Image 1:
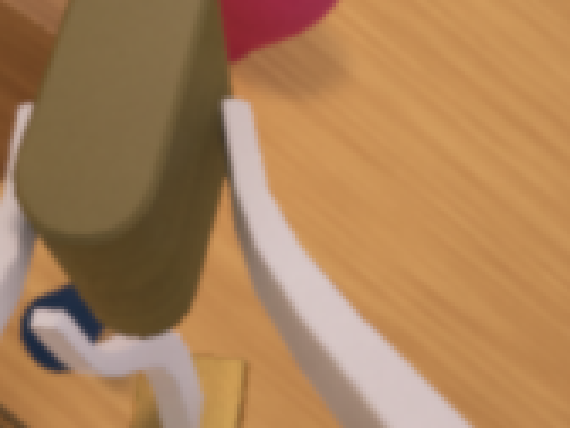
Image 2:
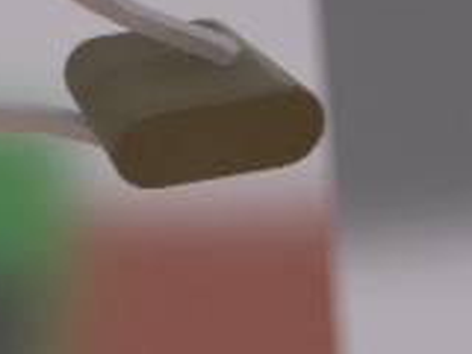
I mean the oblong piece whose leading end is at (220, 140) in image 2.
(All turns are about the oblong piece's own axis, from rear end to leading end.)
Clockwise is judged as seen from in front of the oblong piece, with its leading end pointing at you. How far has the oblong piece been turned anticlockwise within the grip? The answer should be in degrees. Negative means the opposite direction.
17.0

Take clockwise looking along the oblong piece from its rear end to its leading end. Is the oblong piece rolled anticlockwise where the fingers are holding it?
no

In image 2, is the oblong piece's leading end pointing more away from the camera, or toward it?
toward
